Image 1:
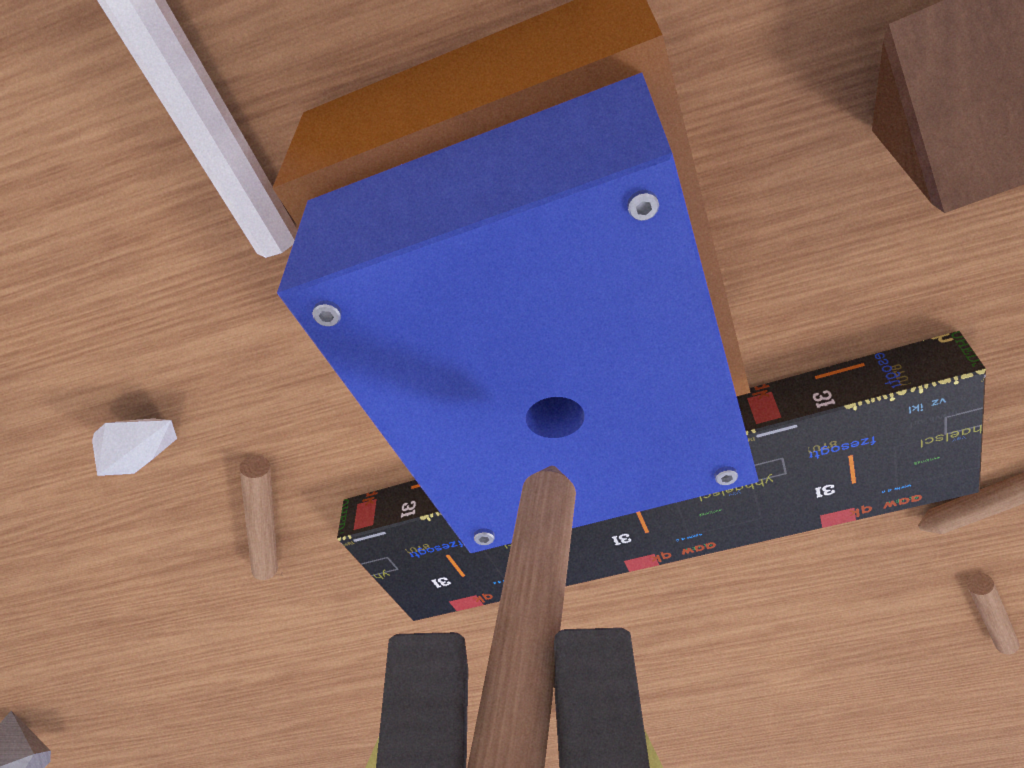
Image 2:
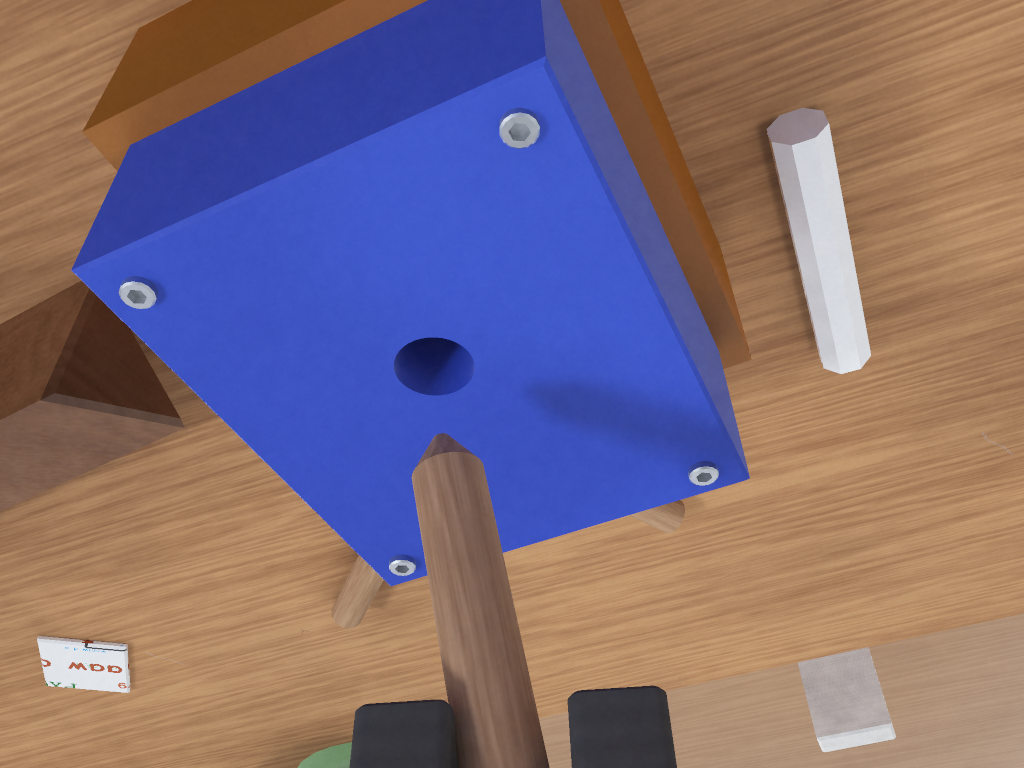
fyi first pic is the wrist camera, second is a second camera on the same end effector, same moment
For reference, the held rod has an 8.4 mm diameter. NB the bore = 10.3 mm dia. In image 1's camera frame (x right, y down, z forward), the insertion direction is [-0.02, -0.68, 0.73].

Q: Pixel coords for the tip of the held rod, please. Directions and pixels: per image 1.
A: [552, 470]
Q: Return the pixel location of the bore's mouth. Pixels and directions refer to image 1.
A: [555, 417]
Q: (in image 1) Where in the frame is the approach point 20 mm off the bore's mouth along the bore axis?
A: [563, 510]
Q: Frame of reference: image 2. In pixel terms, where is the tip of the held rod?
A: [441, 437]
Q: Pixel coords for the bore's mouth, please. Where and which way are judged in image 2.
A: [434, 367]
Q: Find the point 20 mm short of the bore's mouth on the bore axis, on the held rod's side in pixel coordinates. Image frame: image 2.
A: [428, 490]
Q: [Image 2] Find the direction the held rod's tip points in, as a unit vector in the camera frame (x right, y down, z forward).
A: [-0.20, -0.77, 0.61]
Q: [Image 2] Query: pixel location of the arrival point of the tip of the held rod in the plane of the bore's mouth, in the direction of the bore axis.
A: [444, 367]
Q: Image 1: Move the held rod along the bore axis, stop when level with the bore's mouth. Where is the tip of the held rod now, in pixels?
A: [548, 417]
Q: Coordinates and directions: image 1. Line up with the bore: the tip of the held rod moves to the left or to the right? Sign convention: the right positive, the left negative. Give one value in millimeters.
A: 1
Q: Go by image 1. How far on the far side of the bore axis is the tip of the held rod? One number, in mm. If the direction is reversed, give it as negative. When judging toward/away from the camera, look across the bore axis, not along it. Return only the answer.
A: 0
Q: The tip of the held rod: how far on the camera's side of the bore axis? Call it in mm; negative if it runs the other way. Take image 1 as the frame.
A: 0
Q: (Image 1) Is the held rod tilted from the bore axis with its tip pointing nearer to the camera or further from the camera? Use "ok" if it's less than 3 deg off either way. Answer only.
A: further
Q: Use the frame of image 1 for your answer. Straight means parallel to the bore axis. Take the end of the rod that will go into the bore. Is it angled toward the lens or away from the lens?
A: Away from the lens
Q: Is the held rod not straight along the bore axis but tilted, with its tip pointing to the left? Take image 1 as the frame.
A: no
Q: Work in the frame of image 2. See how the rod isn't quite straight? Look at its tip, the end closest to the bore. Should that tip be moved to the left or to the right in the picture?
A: Right
